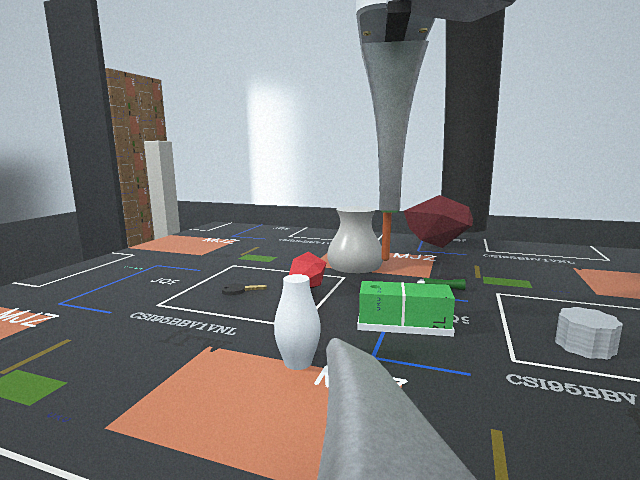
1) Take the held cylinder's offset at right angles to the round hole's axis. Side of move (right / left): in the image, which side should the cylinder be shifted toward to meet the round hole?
Left

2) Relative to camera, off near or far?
Far

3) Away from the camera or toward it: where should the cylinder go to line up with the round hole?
Toward it
